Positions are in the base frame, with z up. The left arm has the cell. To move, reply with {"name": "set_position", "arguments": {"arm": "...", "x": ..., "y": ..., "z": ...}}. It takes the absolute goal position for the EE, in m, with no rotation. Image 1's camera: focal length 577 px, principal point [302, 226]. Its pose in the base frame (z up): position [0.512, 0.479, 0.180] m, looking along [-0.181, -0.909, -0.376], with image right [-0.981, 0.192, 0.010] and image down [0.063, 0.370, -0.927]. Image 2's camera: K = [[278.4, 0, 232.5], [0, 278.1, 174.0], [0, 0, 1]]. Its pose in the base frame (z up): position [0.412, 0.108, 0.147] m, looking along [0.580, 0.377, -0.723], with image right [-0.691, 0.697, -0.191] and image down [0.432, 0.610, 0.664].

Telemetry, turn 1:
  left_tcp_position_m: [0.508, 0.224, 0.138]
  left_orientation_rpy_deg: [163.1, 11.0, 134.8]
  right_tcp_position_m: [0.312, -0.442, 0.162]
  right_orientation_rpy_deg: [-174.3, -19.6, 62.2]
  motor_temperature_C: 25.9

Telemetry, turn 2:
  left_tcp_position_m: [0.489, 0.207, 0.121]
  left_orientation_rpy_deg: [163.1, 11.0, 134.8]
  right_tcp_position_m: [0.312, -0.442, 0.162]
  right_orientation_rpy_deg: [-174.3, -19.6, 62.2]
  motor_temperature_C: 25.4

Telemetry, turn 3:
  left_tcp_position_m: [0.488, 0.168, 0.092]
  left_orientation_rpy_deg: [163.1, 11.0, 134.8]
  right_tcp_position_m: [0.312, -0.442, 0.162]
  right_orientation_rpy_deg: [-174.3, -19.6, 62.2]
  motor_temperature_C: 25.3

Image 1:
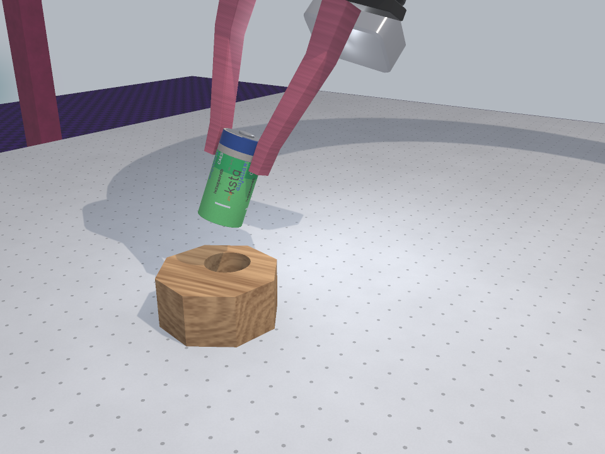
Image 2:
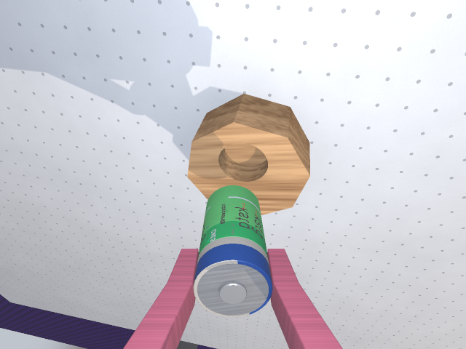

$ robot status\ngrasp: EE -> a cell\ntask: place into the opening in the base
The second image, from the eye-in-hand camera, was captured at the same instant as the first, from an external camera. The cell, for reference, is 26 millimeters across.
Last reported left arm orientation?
[163.1, 11.0, 134.8]

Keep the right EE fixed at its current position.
{"name": "set_position", "arguments": {"arm": "right", "x": 0.312, "y": -0.442, "z": 0.162}}
